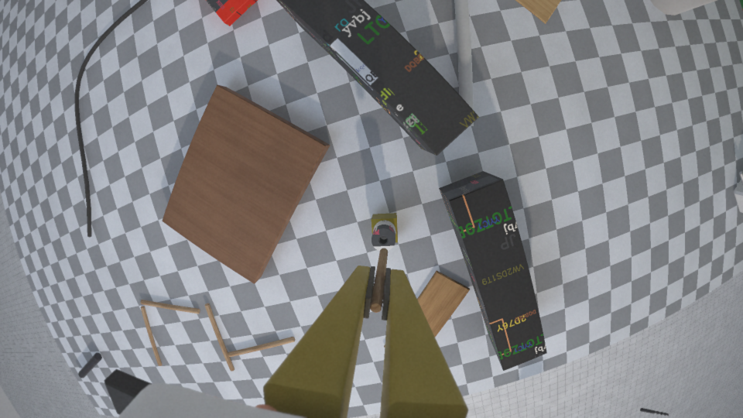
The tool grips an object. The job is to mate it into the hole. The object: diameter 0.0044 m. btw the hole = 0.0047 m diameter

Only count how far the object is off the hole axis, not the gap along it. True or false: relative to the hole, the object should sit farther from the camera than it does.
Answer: False
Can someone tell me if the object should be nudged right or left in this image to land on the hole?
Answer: It should be nudged left.
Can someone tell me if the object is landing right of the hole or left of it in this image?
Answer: It's landing right of it.
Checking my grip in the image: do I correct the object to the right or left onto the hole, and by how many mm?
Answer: Left, 1.0 mm
